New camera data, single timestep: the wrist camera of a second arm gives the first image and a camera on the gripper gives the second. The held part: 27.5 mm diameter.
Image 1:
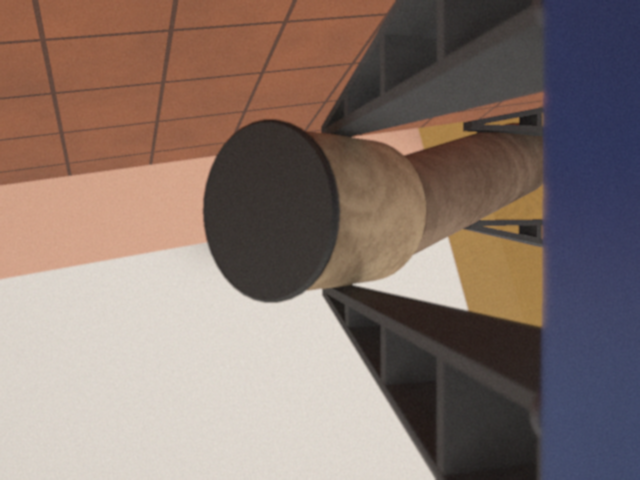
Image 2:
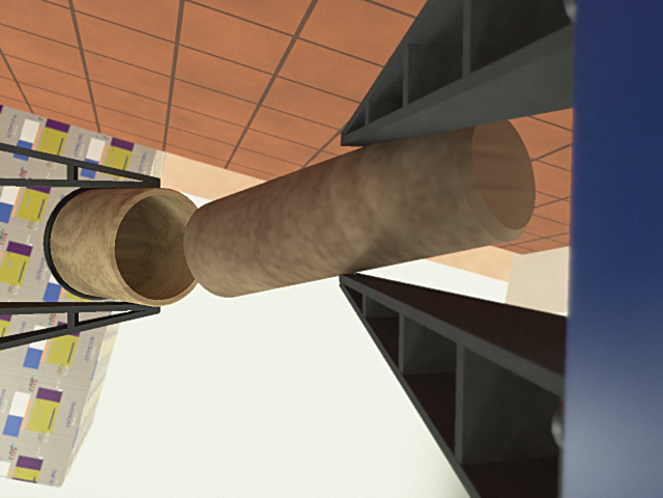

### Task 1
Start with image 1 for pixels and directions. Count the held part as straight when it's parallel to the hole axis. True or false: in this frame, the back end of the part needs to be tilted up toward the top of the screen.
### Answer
False
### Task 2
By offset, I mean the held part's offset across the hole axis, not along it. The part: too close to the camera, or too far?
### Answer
Too far
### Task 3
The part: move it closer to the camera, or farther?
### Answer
Closer
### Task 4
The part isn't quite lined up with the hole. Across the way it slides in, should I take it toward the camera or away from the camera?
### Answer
toward
